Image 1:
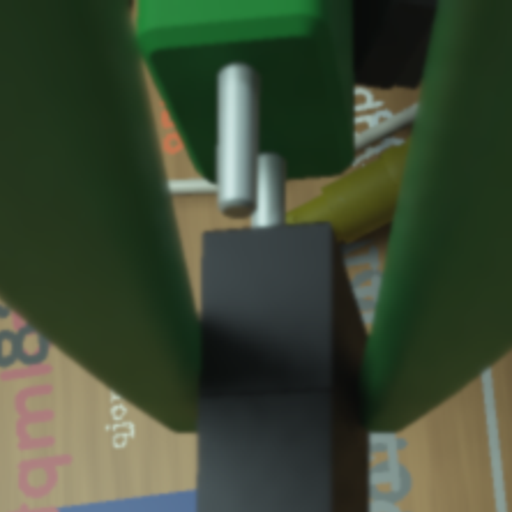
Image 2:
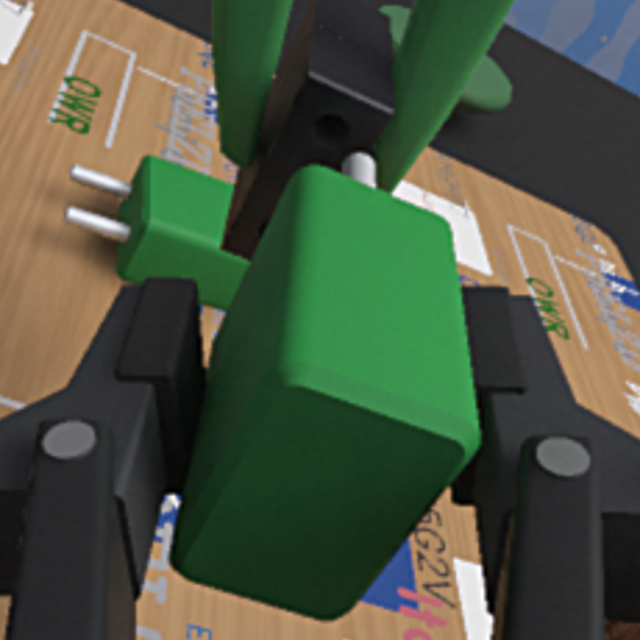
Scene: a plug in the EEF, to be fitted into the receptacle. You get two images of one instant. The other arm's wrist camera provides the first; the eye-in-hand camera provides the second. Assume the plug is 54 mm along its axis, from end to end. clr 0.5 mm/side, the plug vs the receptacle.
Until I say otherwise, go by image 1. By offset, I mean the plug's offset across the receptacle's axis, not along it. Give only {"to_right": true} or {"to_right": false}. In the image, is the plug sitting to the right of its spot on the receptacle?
{"to_right": false}

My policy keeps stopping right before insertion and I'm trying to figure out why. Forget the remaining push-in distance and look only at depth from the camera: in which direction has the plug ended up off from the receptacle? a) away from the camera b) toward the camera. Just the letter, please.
a

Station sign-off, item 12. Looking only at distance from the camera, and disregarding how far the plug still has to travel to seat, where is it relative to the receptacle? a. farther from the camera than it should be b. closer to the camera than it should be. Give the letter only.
a
